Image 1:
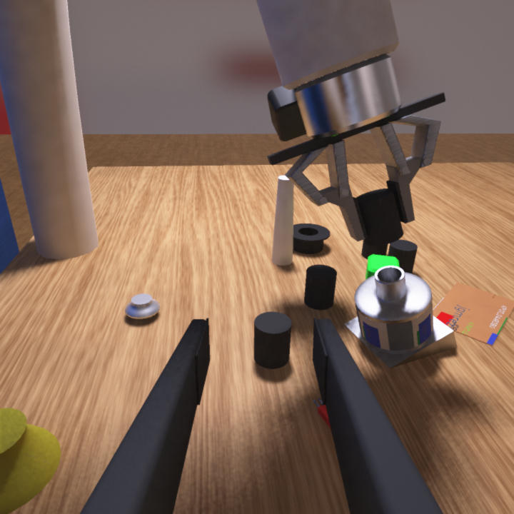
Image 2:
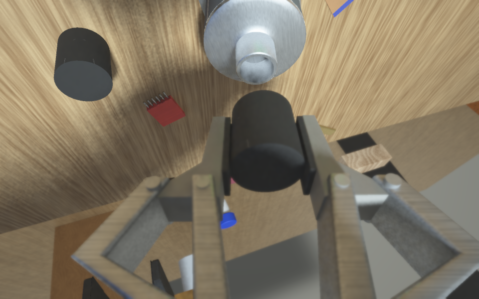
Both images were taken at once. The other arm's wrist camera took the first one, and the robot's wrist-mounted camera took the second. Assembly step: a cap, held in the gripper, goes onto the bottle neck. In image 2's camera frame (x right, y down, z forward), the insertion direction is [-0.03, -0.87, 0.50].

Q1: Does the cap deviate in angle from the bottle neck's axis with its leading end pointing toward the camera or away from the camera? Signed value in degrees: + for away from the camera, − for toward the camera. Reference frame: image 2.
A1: 15
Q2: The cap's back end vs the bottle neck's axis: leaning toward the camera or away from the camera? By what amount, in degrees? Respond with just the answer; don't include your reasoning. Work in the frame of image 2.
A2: toward, 15°
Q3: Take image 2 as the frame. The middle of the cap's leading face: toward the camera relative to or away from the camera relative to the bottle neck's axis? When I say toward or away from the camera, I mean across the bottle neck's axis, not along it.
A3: toward
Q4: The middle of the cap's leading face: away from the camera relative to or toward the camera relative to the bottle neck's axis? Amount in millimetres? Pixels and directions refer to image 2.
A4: toward, 2.1 mm
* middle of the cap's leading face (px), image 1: [383, 238]
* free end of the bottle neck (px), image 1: [389, 274]
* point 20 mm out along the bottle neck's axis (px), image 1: [386, 252]
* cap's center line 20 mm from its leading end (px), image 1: [376, 211]
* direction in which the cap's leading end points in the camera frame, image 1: [0.33, 0.90, 0.30]
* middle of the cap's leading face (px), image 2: [261, 115]
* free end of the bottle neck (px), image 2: [256, 70]
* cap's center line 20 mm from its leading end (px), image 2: [264, 147]
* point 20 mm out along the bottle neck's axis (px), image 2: [259, 100]
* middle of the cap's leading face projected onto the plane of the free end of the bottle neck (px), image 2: [257, 67]
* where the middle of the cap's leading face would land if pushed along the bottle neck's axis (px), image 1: [388, 272]
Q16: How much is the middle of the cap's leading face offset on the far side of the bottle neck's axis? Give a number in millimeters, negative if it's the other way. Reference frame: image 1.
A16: 2.1
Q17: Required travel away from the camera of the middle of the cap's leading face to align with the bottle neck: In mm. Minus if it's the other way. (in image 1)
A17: -2.1
